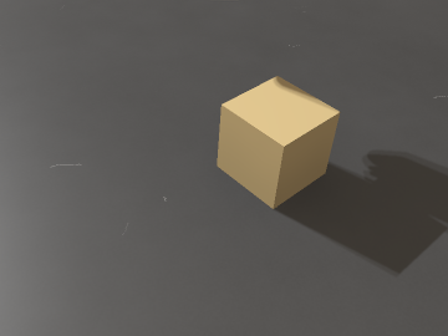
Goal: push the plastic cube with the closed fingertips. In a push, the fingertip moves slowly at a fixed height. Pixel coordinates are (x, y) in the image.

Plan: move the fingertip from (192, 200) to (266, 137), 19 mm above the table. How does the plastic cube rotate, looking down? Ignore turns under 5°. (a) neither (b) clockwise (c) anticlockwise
a
